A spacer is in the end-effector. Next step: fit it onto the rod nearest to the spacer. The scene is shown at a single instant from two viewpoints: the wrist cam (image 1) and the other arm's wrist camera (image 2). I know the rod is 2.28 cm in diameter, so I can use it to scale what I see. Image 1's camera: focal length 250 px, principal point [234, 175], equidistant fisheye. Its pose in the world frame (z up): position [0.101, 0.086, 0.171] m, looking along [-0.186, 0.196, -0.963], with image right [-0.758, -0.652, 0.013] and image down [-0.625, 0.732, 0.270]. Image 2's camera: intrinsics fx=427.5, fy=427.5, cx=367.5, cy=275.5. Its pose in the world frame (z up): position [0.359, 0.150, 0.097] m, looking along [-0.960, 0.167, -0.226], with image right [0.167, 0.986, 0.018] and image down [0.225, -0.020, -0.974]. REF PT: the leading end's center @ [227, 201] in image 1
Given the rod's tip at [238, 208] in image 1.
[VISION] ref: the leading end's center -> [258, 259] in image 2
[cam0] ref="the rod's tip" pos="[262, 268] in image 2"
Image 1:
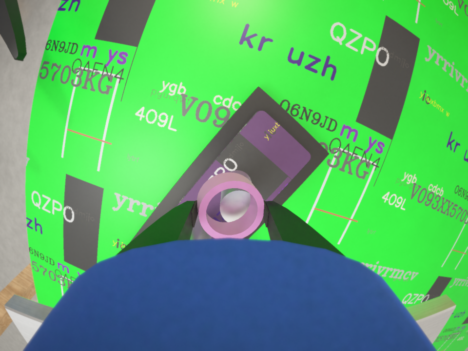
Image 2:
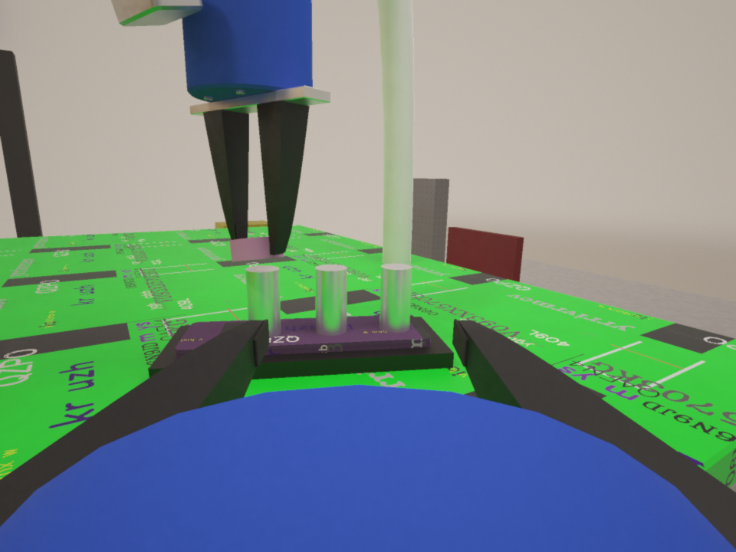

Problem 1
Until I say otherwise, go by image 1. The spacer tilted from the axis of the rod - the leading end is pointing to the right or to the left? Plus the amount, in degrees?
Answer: Left, 10.9°
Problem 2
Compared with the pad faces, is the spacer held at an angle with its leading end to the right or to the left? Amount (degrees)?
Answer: Left, 11.0°
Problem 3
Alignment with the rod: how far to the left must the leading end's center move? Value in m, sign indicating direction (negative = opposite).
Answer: -0.0065
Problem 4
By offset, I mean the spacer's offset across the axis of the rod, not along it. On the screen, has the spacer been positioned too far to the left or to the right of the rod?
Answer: It has been positioned too far to the left.
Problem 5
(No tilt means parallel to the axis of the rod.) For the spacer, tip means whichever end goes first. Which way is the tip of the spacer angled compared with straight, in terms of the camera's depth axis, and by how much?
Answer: Toward the camera, 3.0°
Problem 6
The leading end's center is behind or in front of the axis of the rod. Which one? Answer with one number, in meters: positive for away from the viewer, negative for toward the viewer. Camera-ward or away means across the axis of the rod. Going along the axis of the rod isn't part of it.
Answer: -0.0081
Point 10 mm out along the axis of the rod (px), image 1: [239, 215]
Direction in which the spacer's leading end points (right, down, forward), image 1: [-0.20, -0.31, 0.93]
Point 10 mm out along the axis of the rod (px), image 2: [261, 254]
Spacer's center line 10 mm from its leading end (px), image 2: [256, 244]
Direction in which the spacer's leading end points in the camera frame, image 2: [0.10, 0.99, 0.07]
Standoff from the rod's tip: 0.0085 m
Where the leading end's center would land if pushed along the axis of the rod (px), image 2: [258, 272]
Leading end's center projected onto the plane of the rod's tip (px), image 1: [227, 196]
